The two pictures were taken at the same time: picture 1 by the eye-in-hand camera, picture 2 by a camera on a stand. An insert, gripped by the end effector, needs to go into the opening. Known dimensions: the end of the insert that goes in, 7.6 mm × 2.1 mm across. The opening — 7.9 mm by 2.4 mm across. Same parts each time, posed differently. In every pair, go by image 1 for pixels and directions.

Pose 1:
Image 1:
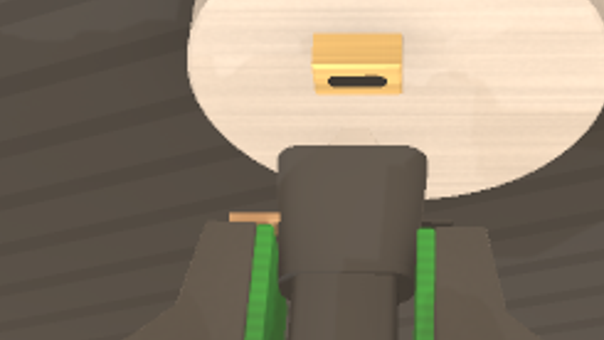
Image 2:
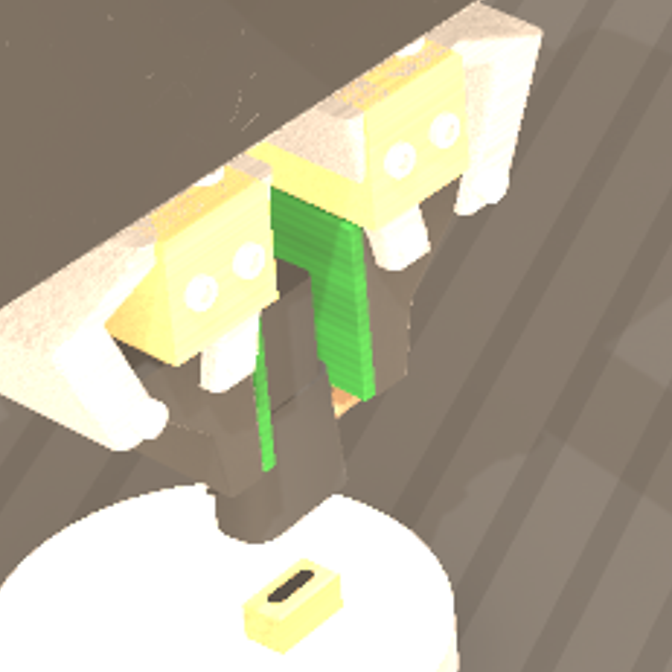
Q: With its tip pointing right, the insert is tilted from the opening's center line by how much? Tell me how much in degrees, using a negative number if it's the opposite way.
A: 0.2

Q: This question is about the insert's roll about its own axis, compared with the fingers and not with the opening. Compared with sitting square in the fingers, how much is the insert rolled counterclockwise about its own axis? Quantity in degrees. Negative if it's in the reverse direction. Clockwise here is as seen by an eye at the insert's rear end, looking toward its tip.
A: 2.1

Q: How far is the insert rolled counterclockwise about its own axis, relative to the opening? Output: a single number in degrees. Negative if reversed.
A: 0.0

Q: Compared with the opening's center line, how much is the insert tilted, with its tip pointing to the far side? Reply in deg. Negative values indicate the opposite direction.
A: 0.1

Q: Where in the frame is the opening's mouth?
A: (357, 81)

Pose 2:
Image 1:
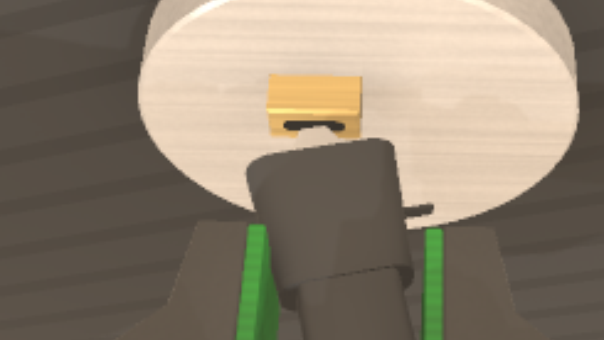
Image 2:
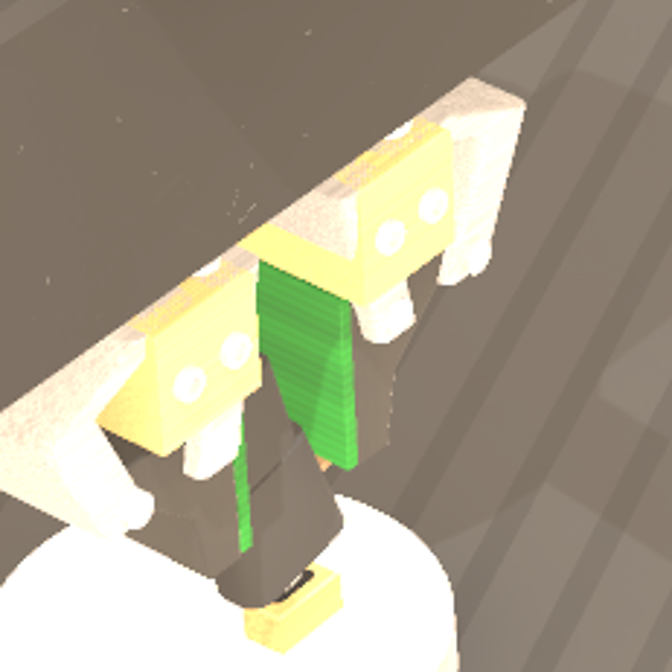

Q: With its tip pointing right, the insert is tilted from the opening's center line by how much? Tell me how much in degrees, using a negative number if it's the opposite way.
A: -13.4

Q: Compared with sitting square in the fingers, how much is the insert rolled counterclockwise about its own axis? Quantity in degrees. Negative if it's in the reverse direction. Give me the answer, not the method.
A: -2.0

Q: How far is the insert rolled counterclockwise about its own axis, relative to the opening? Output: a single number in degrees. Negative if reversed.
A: -2.0

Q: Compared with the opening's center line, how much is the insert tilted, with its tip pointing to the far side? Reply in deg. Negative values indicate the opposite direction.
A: 1.8

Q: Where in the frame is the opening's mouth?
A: (314, 126)

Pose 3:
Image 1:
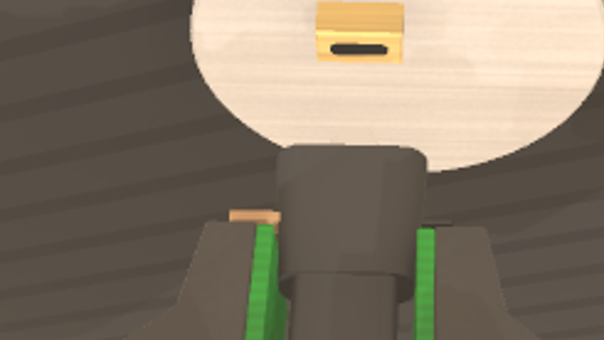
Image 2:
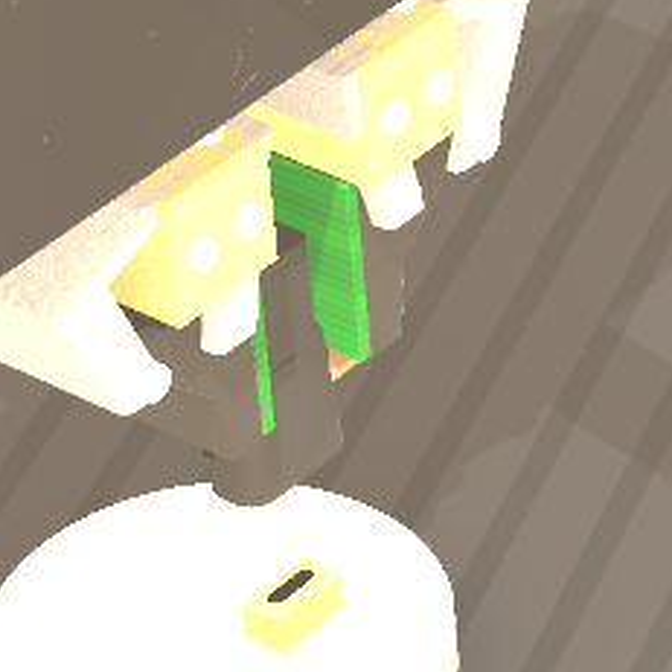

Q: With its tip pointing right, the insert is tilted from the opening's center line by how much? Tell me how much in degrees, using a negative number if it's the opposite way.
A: 0.0

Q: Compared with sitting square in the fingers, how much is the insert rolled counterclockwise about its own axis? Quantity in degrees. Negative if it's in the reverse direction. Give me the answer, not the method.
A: 0.0

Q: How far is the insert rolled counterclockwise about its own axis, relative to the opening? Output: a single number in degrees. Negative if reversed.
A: 0.0

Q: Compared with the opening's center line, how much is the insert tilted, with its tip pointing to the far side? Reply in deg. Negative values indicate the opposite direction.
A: 0.0

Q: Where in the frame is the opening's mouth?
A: (359, 49)

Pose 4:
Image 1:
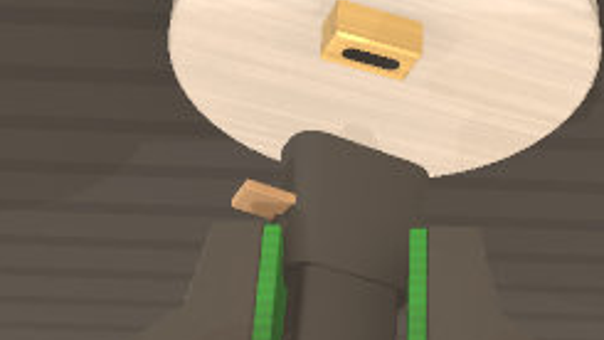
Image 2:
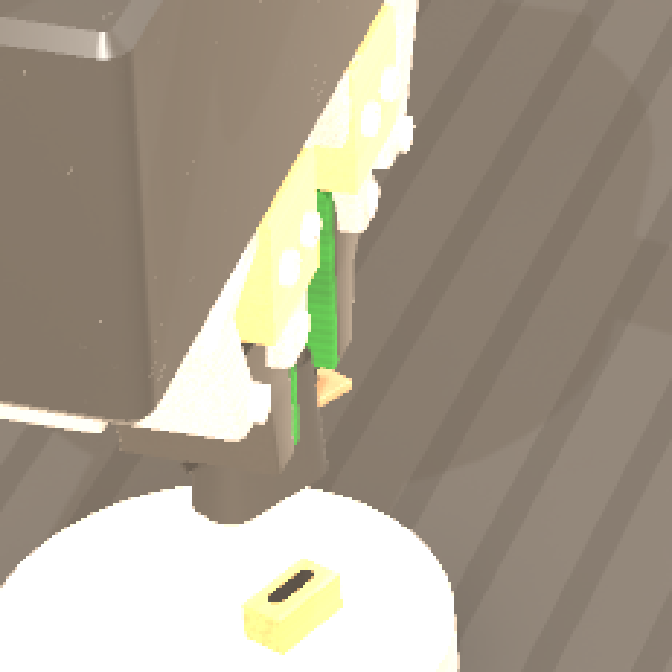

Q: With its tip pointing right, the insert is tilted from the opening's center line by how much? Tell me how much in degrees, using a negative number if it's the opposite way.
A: 3.0

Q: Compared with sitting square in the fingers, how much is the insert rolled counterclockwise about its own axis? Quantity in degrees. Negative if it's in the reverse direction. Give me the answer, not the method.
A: -27.4

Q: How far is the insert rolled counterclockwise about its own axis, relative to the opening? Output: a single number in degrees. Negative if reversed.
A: -4.3

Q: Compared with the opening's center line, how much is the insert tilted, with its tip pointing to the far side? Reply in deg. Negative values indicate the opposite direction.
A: 1.4

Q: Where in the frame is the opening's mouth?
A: (371, 59)

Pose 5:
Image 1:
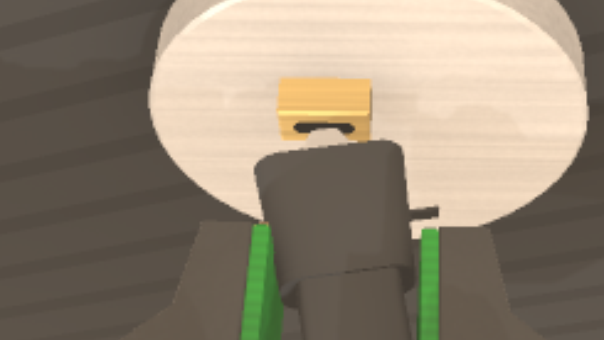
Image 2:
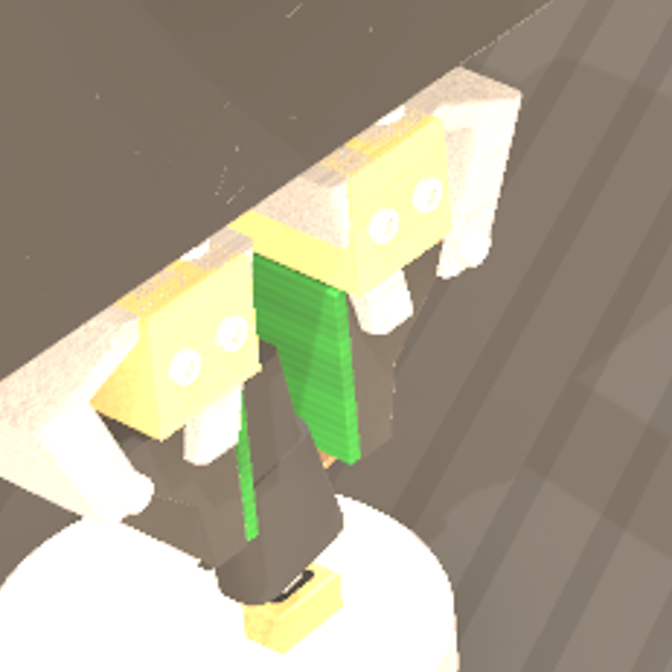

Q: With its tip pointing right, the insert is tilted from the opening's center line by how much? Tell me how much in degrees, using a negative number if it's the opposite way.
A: -10.4

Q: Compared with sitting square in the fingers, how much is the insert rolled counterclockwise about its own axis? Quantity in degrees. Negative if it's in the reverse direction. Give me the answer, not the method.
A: 0.0

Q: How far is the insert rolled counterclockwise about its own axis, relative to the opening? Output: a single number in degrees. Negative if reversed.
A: -0.8

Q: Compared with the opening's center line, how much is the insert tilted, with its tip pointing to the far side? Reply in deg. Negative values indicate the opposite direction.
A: 1.2

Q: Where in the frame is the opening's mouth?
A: (324, 128)
